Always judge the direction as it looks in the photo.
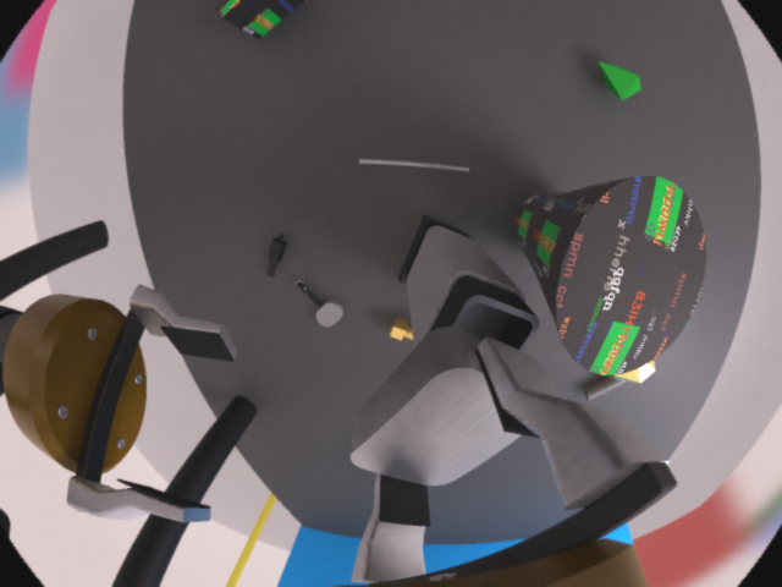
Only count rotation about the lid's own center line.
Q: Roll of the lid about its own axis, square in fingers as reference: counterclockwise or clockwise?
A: clockwise
